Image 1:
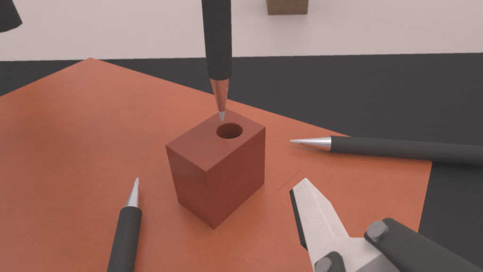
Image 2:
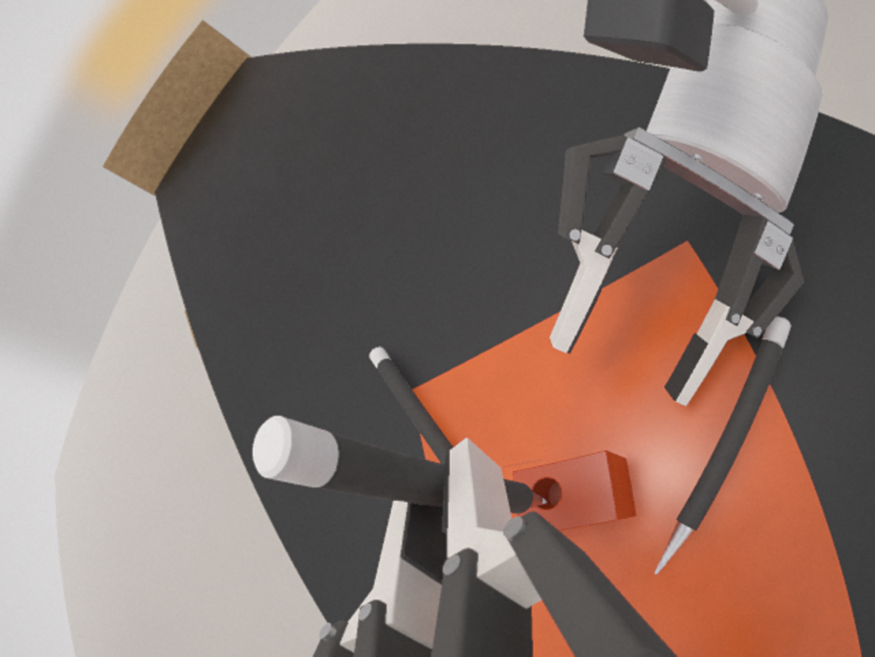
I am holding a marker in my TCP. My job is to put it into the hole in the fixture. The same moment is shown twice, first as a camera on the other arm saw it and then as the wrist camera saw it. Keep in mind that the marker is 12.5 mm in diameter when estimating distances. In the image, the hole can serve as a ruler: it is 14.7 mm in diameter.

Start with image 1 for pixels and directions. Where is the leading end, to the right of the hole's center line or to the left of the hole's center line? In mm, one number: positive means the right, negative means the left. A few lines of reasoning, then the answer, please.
Leading end at (222, 120), hole at (229, 129)
Gap along the axis ≈ 5.3 mm
Pushed straight in, it lands at (222, 128)
Its miss has a component of 6.5 px to the left
Scale that way ≈ 1.79 px/mm
Offset = 6.5 / 1.79 = 3.6 mm
Final answer: -3.6
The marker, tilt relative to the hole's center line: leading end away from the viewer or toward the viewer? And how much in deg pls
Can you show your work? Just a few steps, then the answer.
If it were straight, the marker would be seen about 55° from end-on
It's seen about 53° from end-on
Its tail end leans 55 - 53 = 2° toward the viewer, so its leading end points away from the viewer
Final answer: Away, 2 degrees
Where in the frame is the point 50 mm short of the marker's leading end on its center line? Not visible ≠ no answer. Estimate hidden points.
(217, 31)
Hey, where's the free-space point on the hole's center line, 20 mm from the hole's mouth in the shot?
(227, 99)
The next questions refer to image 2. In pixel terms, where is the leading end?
(545, 501)
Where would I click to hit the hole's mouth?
(545, 493)
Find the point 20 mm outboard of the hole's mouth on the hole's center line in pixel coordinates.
(528, 492)
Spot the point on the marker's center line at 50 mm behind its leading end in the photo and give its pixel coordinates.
(492, 494)
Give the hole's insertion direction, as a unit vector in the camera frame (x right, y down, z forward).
[0.56, 0.34, 0.75]
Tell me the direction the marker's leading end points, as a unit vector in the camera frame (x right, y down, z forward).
[0.56, 0.38, 0.74]
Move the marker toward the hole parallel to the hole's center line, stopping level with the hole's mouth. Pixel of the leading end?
(549, 501)
